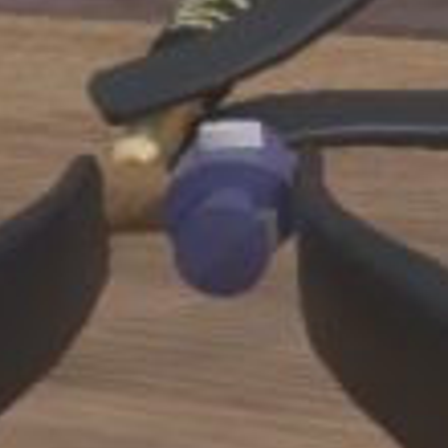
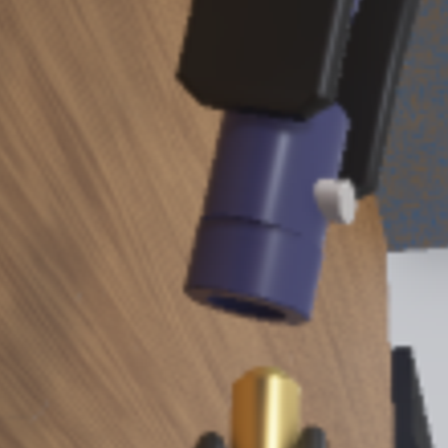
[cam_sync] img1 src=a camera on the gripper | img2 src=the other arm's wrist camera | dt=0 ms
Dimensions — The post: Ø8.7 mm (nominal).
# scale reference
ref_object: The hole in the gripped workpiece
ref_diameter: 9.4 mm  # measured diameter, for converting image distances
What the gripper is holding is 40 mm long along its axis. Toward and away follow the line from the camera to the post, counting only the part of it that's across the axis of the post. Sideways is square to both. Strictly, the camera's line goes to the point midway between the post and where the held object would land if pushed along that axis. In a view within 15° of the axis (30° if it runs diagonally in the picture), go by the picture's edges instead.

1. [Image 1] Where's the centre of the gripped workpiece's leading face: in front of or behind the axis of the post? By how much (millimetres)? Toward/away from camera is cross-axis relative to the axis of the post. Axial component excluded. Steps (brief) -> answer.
Image 1: leading end at (239, 167), post at (133, 169)
Image 2: leading end at (246, 307), post at (266, 372)
Let g be the gap along the axis, d the offset away from image 1's camera, and s the offset to the right in image 1
s ≈ 13.8 mm
In image 1 it looks -7.9 mm out along the axis: 0.52 g + 0.85 d - 0.06 s = -7.9
In image 2 it looks 7.3 mm out along the axis: 0.95 g - 0.22 d + 0.24 s = 7.3
Solving: g = 2.0 mm, d = -9.5 mm
Answer: In front, 9.5 mm
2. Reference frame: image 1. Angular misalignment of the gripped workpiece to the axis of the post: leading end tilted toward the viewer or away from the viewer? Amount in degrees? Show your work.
Leading end at (239, 167)
30 mm back along its center line: (227, 227)
If it were straight, that would be at (195, 274)
The difference has a component of 52.0 px toward the viewer
At about 6.78 px/mm, that's 52.0 / 6.78 = 7.7 mm
Its rear end leans asin(7.7 / 30) = 15° that way, so its leading end points away from the viewer
Answer: Away, 15°
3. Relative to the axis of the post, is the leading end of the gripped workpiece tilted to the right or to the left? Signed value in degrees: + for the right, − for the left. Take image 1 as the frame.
-1
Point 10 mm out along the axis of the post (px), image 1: (115, 201)
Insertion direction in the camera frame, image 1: [0.07, -0.47, 0.88]
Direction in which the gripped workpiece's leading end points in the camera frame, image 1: [-0.08, -0.27, 0.96]
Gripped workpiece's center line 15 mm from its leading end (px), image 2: (273, 182)
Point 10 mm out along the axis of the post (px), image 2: (269, 299)
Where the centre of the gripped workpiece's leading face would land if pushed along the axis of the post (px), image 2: (246, 324)
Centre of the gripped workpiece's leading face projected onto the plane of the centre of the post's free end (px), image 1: (242, 161)
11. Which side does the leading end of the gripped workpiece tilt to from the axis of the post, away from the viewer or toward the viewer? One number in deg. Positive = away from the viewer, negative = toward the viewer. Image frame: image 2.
11
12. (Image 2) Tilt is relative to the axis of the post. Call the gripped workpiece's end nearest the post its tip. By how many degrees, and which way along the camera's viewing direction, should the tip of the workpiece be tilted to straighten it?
11° toward the camera
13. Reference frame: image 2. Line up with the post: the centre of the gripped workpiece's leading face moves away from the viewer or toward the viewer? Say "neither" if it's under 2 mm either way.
Away
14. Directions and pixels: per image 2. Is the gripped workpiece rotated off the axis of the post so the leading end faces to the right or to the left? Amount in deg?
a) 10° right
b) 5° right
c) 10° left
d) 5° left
c
